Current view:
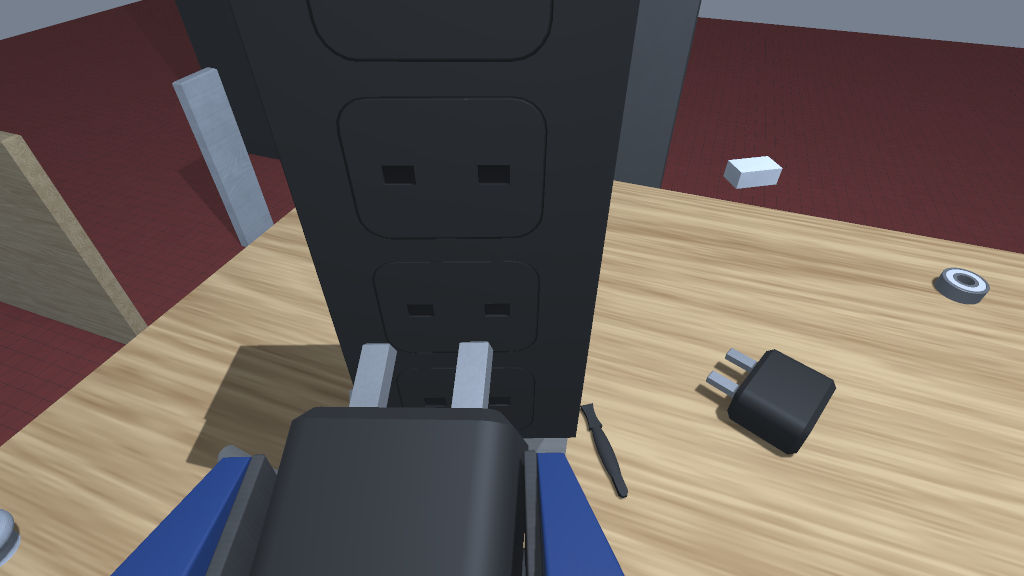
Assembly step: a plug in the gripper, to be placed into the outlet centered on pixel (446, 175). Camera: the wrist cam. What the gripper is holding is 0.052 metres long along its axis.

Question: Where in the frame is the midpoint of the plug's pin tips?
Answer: (427, 345)

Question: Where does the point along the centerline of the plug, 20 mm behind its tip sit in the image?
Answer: (412, 439)

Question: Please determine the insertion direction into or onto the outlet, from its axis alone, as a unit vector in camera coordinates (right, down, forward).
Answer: [-0.02, -0.66, 0.75]

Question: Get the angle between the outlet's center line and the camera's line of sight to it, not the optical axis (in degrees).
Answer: 30

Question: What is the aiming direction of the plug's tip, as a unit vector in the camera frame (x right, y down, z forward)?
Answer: [0.07, -0.87, 0.48]

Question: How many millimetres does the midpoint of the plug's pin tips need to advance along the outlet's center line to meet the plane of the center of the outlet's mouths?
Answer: 32.0 mm

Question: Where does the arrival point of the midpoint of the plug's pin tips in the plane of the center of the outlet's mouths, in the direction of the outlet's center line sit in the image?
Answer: (440, 253)

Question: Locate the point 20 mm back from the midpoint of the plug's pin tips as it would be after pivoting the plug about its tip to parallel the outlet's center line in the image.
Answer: (416, 425)

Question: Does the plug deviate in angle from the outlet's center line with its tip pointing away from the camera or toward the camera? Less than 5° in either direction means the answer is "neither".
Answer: Toward

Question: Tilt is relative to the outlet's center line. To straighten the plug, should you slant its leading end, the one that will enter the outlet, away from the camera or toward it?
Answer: away

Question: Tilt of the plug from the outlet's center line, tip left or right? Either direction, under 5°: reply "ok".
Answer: ok

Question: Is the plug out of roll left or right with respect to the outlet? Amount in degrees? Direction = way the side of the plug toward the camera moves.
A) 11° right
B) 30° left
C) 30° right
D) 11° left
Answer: D

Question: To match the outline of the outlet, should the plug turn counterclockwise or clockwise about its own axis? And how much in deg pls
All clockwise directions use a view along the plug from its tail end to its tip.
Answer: 11° clockwise

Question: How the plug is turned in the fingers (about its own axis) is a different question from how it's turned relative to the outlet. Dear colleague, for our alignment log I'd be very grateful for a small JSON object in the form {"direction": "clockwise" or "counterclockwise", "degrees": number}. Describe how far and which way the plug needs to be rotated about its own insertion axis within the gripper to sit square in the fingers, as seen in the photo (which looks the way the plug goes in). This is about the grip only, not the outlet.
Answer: {"direction": "clockwise", "degrees": 12}

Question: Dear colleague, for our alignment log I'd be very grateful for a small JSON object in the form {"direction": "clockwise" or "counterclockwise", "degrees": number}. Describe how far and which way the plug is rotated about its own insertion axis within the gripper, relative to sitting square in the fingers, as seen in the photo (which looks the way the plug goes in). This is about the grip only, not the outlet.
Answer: {"direction": "counterclockwise", "degrees": 12}

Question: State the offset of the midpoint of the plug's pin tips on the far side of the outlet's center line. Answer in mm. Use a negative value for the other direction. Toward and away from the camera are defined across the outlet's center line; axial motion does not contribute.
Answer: 23.3

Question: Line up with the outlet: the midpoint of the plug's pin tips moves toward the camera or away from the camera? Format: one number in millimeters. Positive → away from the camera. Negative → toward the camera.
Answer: -23.3
